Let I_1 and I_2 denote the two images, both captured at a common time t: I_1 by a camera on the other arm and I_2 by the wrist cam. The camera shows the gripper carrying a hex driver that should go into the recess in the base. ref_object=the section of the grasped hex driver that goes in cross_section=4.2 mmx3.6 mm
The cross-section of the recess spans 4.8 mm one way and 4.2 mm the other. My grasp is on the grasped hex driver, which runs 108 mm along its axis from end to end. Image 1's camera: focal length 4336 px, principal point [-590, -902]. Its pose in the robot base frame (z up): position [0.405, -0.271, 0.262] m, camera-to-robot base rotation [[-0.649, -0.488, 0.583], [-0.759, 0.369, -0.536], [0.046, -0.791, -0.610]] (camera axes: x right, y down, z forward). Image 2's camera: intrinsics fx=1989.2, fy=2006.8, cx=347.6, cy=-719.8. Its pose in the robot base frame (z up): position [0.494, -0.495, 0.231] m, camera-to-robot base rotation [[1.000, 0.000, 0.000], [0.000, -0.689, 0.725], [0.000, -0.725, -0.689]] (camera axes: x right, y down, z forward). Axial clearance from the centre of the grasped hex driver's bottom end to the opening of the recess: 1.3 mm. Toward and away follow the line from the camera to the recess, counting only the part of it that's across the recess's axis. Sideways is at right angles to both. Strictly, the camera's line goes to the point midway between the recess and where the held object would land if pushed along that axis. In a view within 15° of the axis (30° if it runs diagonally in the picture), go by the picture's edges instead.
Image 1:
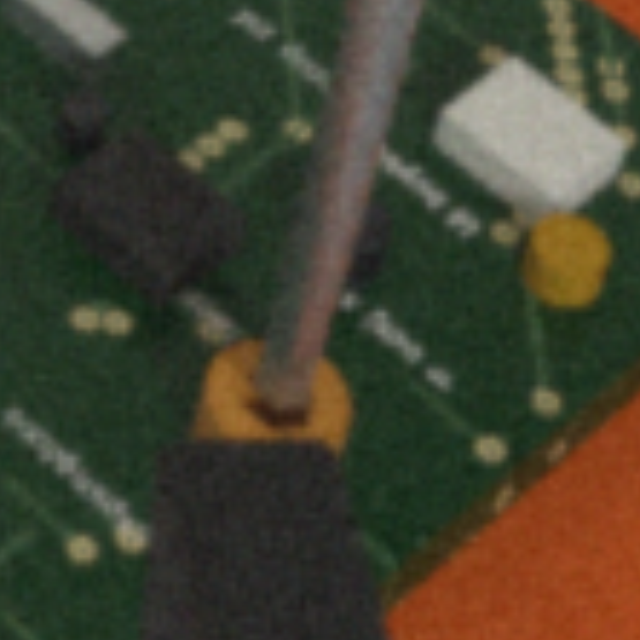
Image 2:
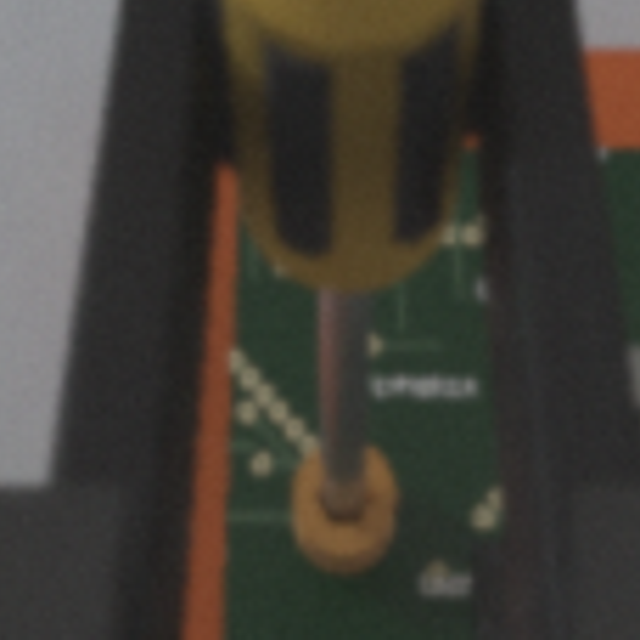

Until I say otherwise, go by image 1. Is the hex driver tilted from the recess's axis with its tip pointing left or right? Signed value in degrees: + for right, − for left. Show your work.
Tip at [281, 386]
30 mm back along its center line: [361, 91]
If it were straight, that would be at [363, 93]
The difference has a component of 1.8 px left
At about 16.64 px/mm, that's 1.8 / 16.64 = 0.1 mm
Its back end leans asin(0.1 / 30) = 0° that way
Answer: 0
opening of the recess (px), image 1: [278, 398]
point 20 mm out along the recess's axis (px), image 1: [330, 208]
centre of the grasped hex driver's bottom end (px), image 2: [344, 491]
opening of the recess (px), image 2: [344, 496]
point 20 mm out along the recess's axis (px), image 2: [343, 424]
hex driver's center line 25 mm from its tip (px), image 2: [345, 399]
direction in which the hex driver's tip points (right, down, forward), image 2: [0.00, 0.72, 0.69]
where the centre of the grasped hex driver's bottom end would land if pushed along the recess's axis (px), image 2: [344, 496]
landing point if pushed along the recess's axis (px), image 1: [278, 398]
